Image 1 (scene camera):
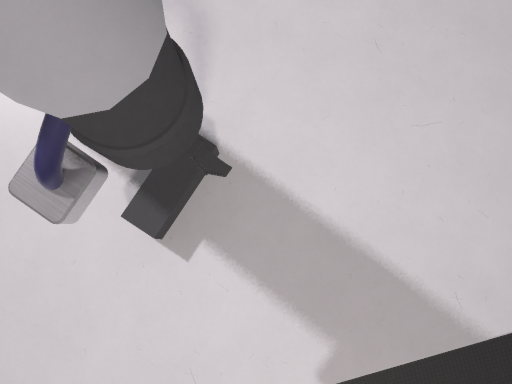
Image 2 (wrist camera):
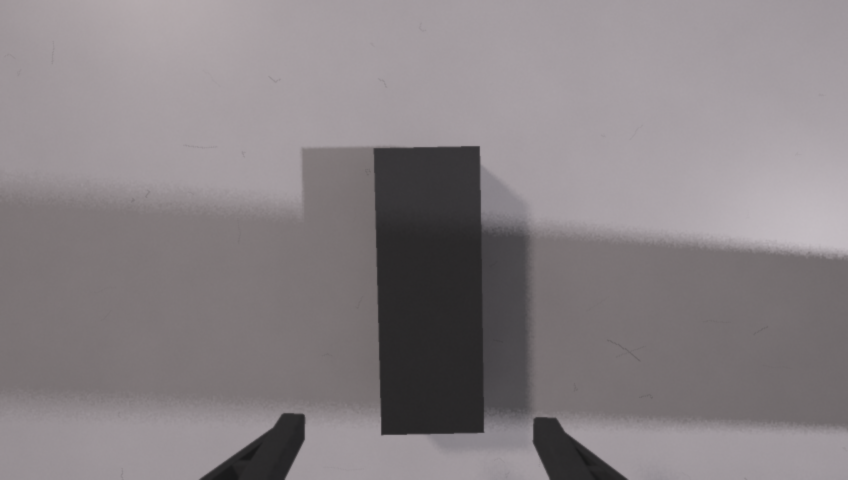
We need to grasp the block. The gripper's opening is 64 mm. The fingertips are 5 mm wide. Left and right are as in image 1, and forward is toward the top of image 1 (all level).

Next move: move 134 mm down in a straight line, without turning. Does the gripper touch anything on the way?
Yes
